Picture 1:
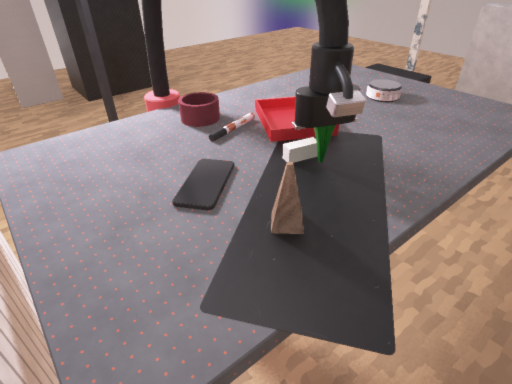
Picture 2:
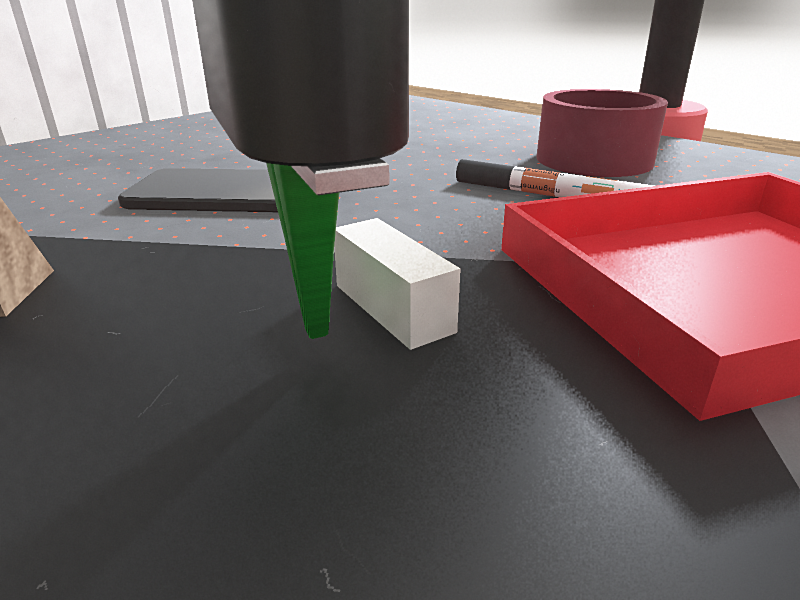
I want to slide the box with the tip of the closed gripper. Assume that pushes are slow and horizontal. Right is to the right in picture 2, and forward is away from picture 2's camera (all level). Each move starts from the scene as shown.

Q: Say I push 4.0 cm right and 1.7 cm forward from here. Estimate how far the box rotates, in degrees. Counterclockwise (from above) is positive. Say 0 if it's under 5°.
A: 25

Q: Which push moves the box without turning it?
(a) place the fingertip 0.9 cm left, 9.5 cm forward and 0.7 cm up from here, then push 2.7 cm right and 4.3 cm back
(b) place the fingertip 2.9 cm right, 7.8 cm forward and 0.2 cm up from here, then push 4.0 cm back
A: (a)

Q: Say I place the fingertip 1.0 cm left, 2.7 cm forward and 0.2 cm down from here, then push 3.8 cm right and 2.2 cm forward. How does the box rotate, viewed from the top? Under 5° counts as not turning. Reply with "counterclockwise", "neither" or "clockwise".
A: clockwise

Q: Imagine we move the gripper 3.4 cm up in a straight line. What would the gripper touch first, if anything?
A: Nothing

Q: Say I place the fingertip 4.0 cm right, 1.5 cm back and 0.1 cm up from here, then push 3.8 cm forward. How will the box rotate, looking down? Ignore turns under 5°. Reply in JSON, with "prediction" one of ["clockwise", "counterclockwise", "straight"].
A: {"prediction": "counterclockwise"}

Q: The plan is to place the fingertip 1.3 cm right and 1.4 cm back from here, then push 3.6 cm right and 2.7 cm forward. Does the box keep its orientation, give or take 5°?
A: No.

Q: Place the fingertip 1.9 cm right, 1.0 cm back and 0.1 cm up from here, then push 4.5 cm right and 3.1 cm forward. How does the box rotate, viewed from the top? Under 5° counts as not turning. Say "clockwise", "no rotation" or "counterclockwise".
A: counterclockwise

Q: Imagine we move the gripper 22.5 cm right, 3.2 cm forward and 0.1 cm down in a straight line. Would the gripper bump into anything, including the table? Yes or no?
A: Yes

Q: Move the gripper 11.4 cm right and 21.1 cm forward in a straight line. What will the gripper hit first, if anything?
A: The box

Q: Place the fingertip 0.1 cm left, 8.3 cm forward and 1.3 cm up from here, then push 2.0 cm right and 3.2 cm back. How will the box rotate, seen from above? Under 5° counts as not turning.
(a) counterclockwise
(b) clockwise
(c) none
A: c

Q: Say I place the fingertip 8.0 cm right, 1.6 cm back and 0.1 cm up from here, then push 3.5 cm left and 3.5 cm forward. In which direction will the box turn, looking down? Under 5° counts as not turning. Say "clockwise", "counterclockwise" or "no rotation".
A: no rotation

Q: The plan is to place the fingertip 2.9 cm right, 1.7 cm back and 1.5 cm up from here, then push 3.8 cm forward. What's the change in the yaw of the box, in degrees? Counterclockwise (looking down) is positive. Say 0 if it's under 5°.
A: 13

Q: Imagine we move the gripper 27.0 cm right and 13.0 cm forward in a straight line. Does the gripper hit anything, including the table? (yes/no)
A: yes
